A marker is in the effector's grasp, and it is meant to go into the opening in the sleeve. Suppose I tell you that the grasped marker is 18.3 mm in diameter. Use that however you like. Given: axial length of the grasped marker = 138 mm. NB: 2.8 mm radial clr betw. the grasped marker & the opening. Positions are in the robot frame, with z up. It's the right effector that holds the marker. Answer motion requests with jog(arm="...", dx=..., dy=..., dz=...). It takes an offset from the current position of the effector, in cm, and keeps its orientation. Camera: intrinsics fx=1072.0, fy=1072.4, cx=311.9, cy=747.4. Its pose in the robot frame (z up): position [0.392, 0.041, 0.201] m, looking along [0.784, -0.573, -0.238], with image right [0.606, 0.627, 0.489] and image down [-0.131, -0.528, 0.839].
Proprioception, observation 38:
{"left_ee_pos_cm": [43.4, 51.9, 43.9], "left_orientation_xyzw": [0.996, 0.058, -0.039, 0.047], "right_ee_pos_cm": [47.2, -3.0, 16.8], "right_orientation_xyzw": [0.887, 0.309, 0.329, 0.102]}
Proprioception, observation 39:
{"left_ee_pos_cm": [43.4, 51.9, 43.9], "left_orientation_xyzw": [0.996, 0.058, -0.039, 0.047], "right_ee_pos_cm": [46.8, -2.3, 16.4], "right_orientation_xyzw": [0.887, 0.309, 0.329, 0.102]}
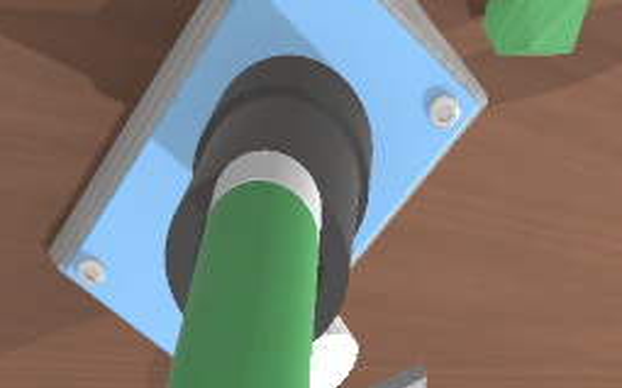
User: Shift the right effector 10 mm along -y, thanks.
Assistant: jog(arm="right", dx=0.0, dy=-1.0, dz=0.0)
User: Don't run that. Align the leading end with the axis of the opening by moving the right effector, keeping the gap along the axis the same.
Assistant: jog(arm="right", dx=0.4, dy=-1.0, dz=0.4)
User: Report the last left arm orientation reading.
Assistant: [0.996, 0.058, -0.039, 0.047]
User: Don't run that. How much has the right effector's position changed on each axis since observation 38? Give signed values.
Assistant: [-0.4, 0.7, -0.4]
